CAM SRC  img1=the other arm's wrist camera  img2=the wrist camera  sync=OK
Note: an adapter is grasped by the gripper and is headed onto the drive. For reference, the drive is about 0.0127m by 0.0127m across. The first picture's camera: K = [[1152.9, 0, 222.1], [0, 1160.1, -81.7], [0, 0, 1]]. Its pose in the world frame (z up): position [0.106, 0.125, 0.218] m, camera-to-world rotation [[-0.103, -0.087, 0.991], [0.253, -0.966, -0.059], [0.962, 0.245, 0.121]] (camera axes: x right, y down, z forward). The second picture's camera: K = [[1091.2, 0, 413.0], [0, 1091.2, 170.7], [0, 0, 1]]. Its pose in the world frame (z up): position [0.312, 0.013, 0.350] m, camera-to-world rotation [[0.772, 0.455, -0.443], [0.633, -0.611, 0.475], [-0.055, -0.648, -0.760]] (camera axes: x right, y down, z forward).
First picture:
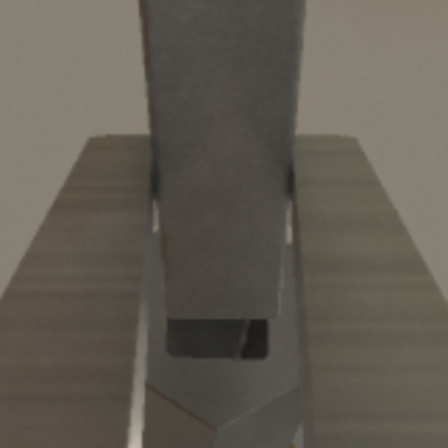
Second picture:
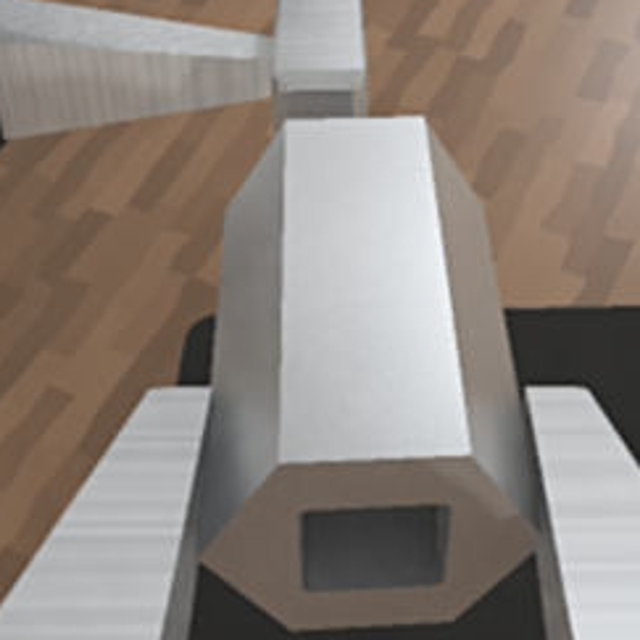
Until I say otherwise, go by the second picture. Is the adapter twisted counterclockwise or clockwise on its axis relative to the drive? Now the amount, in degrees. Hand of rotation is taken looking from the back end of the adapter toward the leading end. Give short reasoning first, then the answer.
Across its leading end, its midline runs from (233, 209) to (474, 202)
Matched to the drive, that would run from (233, 209) to (474, 202)
So it's rolled about 0°
=> 0°
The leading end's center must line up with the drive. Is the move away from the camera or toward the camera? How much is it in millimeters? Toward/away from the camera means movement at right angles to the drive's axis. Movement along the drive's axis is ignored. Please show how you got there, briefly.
The second picture: leading end at (354, 205), drive at (320, 118)
The first picture: leading end at (217, 307), drive at (222, 273)
Let g be the gap along the axis, d the offset away from the second picture's camera, and s the offset to the right in the second picture
s ≈ 4.1 mm
In the second picture it looks 10.4 mm out along the axis: 0.53 g + 0.85 d - 0.02 s = 10.4
In the first picture it looks -0.7 mm across the axis (right is positive): -1.0 d + 0.01 s = -0.7
Solving: g = 18.6 mm, d = 0.7 mm
=> toward, 0.7 mm
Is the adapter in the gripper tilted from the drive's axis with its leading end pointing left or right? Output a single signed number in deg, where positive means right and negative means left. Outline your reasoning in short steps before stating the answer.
Leading end at (354, 205)
30 mm back along its center line: (366, 407)
If it were straight, that would be at (363, 388)
The difference has a component of 2.7 px right
At about 10.23 px/mm, that's 2.7 / 10.23 = 0.3 mm
Its back end leans asin(0.3 / 30) = 1° that way, so its leading end points left
=> -1
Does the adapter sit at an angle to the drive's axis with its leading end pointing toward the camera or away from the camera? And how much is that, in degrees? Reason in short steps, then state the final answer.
Leading end at (354, 205)
30 mm back along its center line: (366, 407)
If it were straight, that would be at (363, 388)
The difference has a component of 19.9 px away from the camera
At about 7.22 px/mm, that's 19.9 / 7.22 = 2.8 mm
Its back end leans asin(2.8 / 30) = 5° that way, so its leading end points toward the camera
=> toward, 5°
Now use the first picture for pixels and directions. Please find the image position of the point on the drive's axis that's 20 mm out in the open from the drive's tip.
(222, 342)
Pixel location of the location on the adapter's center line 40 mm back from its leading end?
(194, 414)
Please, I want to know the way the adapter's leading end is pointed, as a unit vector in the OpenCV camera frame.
[0.09, -0.66, -0.74]
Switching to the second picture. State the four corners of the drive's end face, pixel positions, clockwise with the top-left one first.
(278, 84), (359, 83), (359, 150), (282, 151)
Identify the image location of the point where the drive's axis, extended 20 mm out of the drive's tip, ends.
(320, 207)
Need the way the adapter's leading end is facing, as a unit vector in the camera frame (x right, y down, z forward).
[-0.08, -0.64, 0.77]
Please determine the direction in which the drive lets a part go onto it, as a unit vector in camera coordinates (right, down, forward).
[-0.07, -0.57, 0.82]
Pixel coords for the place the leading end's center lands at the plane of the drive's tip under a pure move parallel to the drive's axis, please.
(351, 122)
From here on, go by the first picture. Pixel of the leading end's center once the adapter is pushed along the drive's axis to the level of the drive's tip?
(216, 239)
